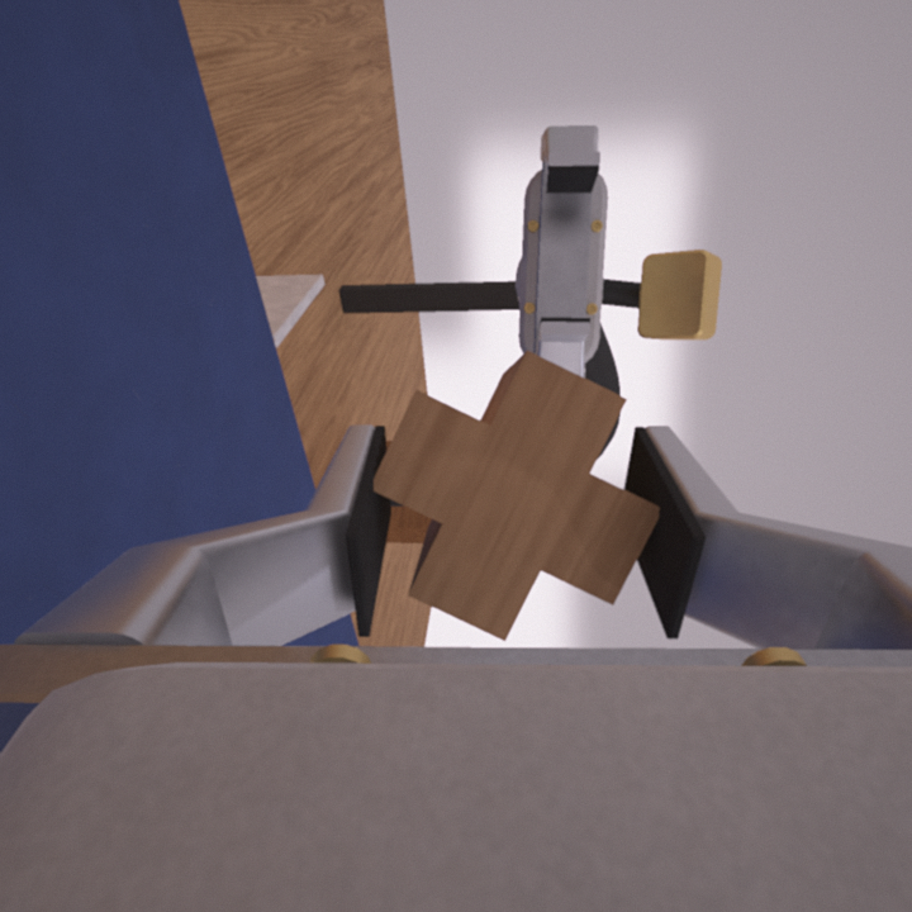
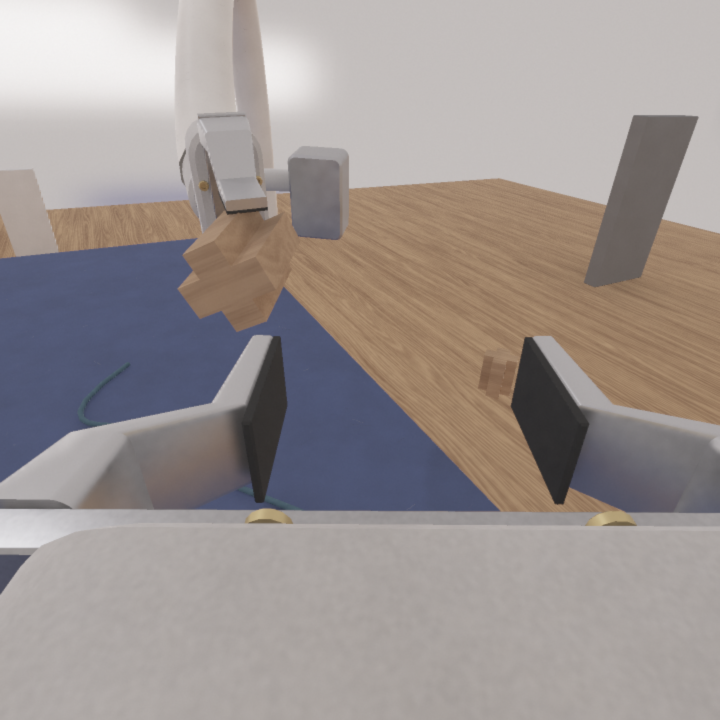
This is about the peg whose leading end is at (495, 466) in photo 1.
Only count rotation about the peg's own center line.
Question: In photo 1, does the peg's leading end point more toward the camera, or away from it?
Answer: Away
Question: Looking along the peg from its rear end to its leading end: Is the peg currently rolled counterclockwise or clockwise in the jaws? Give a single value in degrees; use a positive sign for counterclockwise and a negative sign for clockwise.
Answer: -26
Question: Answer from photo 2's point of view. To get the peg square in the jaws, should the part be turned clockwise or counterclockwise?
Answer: Clockwise
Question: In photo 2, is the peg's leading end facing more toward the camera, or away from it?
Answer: Toward
